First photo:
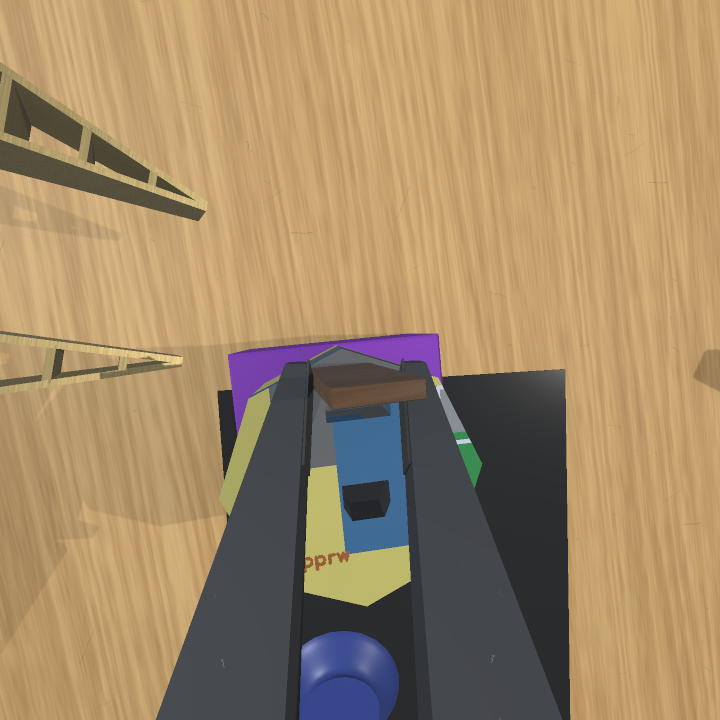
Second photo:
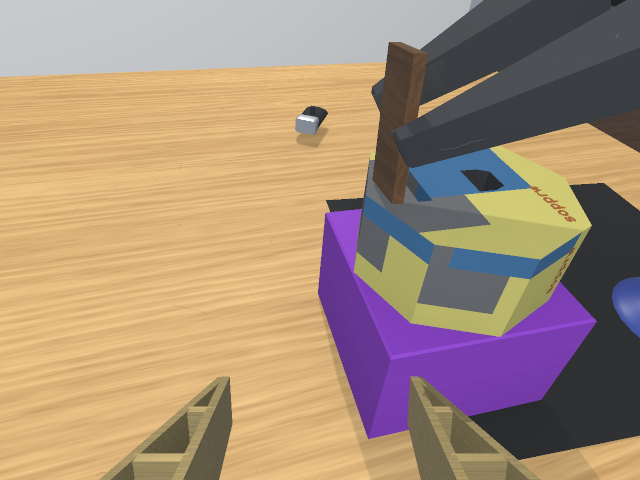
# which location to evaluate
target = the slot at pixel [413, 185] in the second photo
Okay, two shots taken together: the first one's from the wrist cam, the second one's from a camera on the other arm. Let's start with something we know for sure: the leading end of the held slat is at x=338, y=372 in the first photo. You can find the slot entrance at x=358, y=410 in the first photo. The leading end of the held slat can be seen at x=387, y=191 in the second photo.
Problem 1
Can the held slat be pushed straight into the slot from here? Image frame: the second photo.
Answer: Not yet. Tilt the held slat's rear end 3.0 degrees right and 6.4 degrees to the near side, pivoting on its tip. Move the held slat 9.6 mm right and 11.7 mm to the far side. Then push it straight in.
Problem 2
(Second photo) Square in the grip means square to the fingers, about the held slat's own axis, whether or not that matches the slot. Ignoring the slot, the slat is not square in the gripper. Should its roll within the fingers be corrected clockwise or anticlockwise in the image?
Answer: Clockwise
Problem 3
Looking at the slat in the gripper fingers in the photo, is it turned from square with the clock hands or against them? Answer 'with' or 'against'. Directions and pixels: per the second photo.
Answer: against
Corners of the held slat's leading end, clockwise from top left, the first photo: x=306, y=368, x=368, y=362, x=369, y=375, x=307, y=382
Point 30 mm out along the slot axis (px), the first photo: x=369, y=431
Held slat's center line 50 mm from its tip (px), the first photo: x=379, y=393
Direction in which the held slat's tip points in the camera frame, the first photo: [-0.23, -0.06, 0.97]
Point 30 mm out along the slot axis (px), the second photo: x=430, y=114
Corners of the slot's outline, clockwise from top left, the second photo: x=396, y=171, x=409, y=170, x=432, y=200, x=418, y=201
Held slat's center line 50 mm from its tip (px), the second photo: x=406, y=50
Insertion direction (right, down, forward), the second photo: [-0.07, 0.77, 0.63]
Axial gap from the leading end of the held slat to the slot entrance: 2.2 mm
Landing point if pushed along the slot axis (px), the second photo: x=386, y=196
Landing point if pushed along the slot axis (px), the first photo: x=337, y=371
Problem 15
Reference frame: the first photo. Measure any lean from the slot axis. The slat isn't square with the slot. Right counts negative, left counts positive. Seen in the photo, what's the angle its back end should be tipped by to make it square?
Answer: 7.1°
